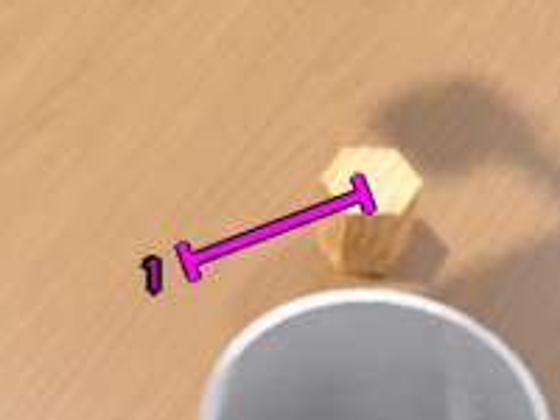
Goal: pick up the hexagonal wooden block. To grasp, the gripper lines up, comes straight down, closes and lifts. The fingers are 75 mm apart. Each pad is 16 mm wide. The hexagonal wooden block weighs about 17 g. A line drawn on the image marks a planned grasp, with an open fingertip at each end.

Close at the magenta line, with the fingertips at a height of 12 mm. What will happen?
A finger hits the hexagonal wooden block on the way in.
